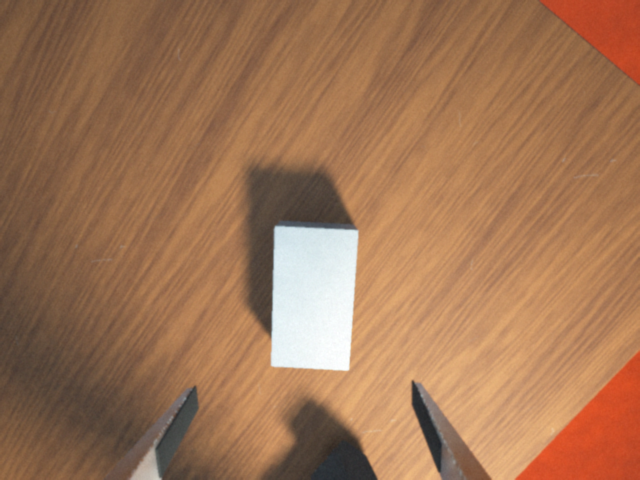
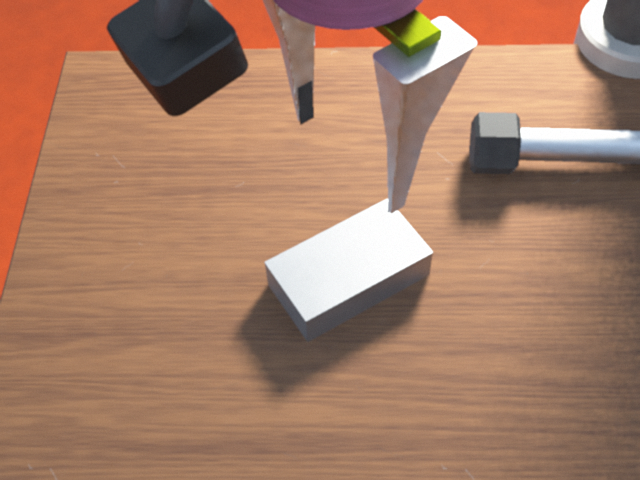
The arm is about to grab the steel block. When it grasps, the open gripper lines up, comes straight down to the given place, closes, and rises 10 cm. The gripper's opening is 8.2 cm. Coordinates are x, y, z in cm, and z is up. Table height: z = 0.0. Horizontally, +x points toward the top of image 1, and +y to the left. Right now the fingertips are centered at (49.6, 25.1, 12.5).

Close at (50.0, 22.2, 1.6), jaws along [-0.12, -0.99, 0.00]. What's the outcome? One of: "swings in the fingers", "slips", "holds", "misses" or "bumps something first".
bumps something first
